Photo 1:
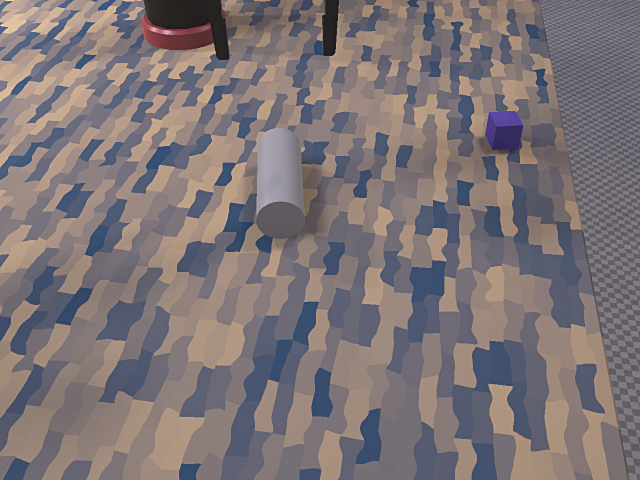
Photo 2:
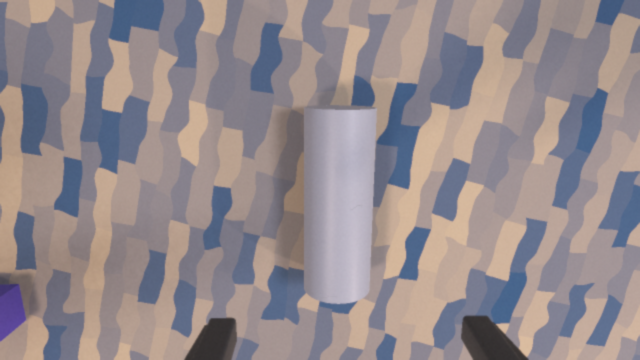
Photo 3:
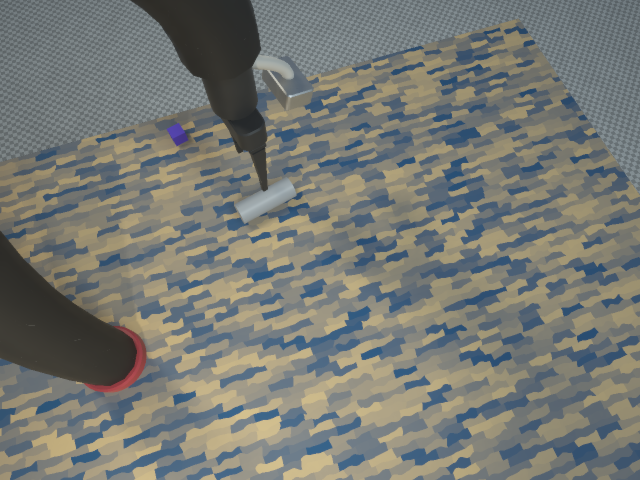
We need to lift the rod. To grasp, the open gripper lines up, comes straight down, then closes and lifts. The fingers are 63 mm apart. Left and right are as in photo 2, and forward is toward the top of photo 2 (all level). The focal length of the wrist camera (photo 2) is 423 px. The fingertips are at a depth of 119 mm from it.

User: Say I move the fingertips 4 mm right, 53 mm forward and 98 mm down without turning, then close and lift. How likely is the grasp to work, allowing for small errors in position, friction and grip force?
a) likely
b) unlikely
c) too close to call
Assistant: a
